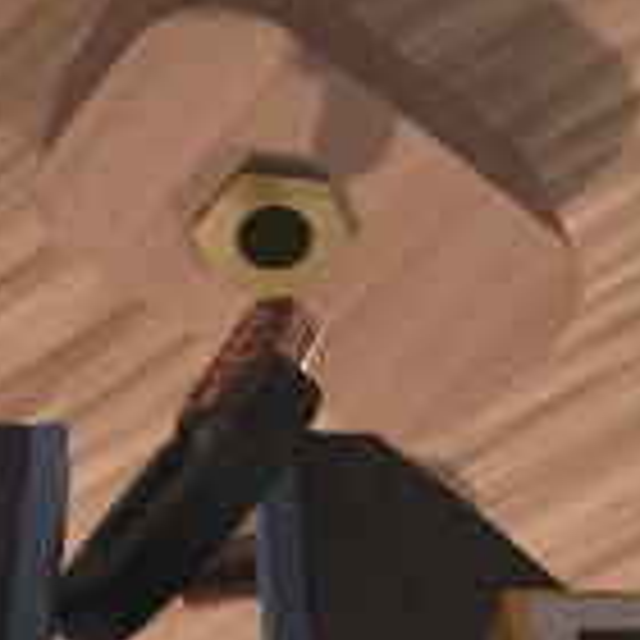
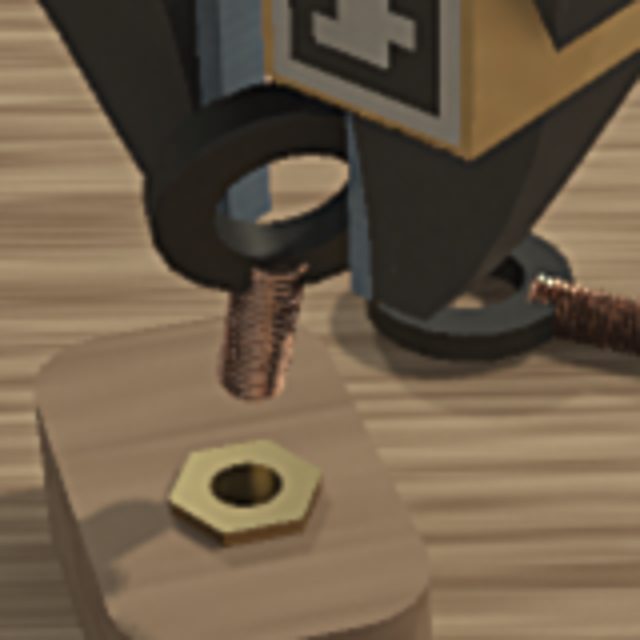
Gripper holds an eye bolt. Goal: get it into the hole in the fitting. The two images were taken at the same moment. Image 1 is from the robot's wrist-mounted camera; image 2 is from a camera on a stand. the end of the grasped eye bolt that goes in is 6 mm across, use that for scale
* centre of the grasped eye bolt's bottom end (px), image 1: (280, 328)
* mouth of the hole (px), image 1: (274, 238)
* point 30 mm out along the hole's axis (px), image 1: (299, 491)
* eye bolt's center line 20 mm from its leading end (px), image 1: (199, 466)
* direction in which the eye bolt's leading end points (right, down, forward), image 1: [0.32, -0.55, 0.77]
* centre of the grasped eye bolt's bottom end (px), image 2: (250, 375)
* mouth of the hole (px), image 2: (246, 484)
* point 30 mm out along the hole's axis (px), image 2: (228, 182)
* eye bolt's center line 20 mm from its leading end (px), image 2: (279, 223)
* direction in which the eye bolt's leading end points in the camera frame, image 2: [-0.18, 0.51, 0.84]
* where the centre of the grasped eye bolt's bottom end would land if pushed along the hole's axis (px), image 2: (256, 477)
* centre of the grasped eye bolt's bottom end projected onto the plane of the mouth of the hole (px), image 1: (273, 251)

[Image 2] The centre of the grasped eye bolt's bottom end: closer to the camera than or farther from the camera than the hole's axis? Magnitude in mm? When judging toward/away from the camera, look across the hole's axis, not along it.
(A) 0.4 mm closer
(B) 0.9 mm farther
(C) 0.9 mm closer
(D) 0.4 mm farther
B

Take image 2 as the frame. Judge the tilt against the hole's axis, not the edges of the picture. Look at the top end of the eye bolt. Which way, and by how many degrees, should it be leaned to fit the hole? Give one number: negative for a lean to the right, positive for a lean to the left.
+8°

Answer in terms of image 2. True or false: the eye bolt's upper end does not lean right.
false

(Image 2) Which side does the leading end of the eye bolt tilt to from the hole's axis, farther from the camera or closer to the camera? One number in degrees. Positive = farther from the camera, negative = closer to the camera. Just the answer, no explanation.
19

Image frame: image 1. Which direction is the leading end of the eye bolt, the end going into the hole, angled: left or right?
right

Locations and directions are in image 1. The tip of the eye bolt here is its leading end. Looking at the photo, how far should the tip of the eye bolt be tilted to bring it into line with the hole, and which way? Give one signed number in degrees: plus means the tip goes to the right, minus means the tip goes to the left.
-17°
